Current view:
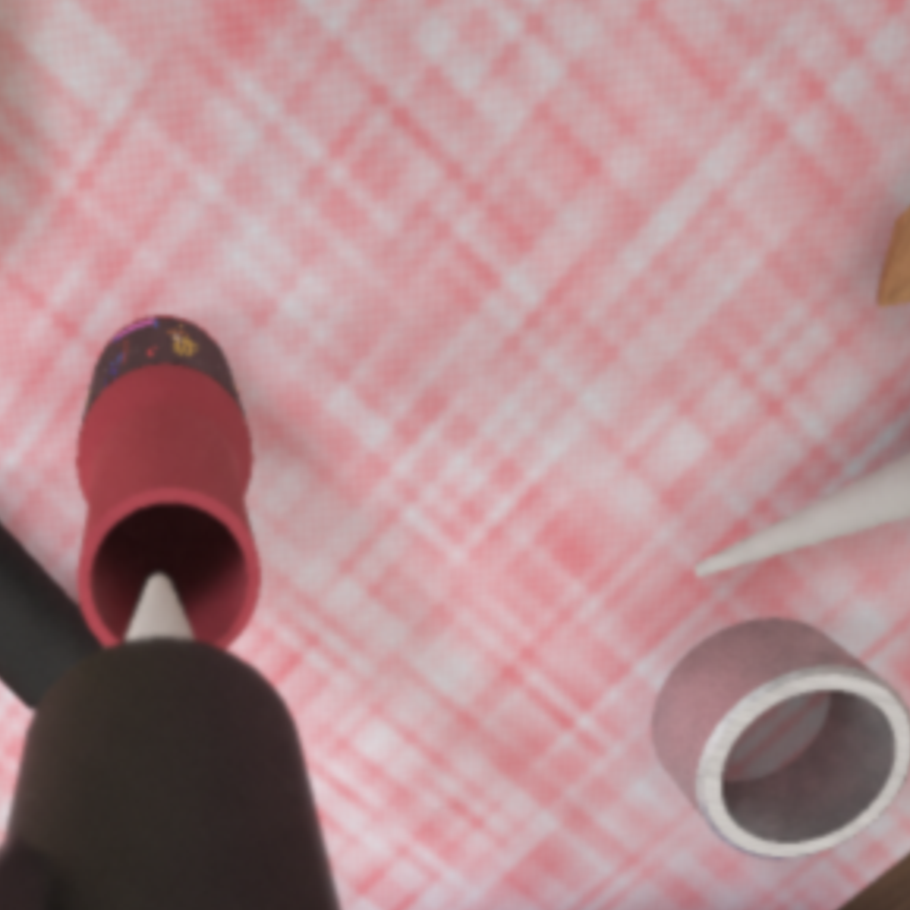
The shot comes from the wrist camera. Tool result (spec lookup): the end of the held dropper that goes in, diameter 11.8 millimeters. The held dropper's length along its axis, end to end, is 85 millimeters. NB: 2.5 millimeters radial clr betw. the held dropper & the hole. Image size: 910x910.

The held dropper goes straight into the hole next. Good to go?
Yes. It's lined up and straight, so guide it straight in.
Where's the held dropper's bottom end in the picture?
[159, 586]
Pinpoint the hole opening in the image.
[168, 582]
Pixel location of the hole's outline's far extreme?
[170, 658]
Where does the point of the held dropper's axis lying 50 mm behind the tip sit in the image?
[162, 801]
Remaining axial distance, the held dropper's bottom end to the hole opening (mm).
6.1 mm
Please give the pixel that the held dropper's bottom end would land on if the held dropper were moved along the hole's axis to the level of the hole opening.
[158, 569]
